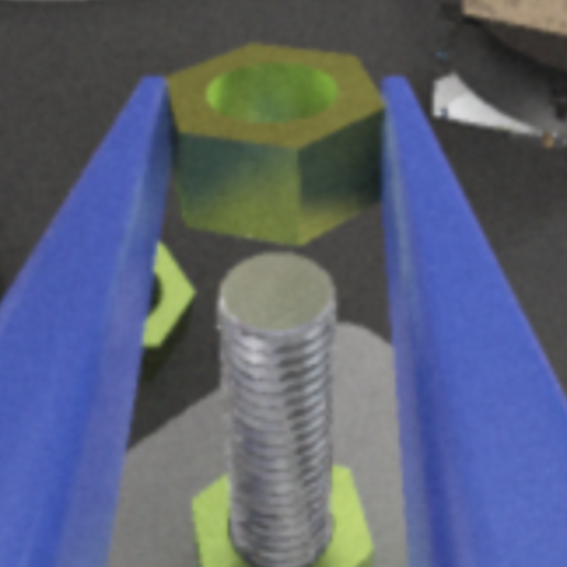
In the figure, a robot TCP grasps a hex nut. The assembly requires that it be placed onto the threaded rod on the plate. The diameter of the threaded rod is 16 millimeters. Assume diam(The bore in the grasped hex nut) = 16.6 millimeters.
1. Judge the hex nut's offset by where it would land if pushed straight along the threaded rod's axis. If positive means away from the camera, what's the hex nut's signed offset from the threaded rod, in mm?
+5.1 mm
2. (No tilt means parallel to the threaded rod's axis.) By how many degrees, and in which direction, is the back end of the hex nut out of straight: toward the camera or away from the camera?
8°, away from the camera
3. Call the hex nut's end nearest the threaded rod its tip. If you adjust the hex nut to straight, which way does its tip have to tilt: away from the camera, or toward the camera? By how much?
Away from the camera, 8 degrees
